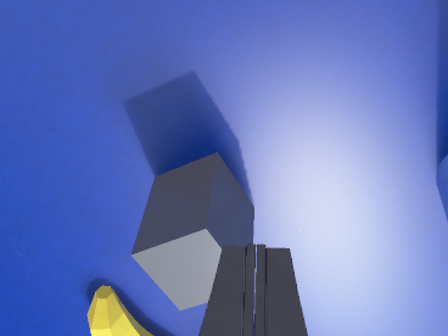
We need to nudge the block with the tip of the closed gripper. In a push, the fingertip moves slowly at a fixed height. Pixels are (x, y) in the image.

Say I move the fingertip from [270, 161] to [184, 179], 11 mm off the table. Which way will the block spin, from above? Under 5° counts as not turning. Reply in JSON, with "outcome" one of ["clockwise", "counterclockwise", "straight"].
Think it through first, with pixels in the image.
In the image, it goes mostly left.
The center of mass is at [199, 228]. Projected to the push's height, it's at [202, 208].
The push's line passes above the center of mass.
Pushing left, above the center of mass, turns it counterclockwise.
Answer: {"outcome": "counterclockwise"}
